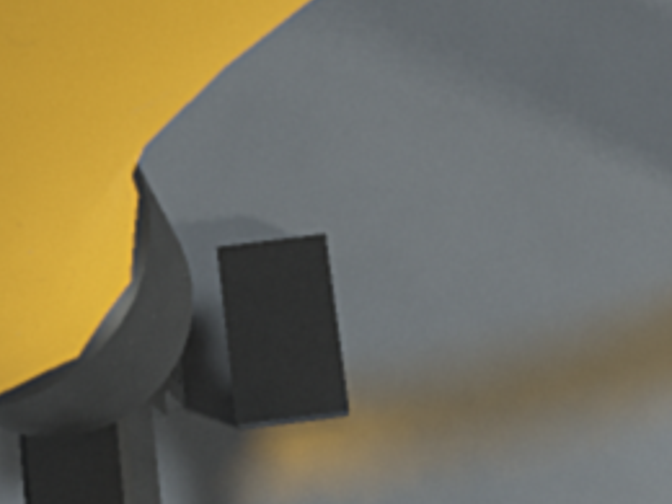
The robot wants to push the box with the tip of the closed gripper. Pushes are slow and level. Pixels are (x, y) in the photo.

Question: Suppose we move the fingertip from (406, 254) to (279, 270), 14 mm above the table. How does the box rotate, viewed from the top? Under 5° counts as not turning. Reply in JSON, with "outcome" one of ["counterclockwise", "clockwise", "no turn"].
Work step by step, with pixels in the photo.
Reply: In the photo, it goes mostly left.
The center of mass is at (283, 332).
The push's line passes above the center of mass.
Pushing left, above the center of mass, turns it counterclockwise.
Answer: {"outcome": "counterclockwise"}
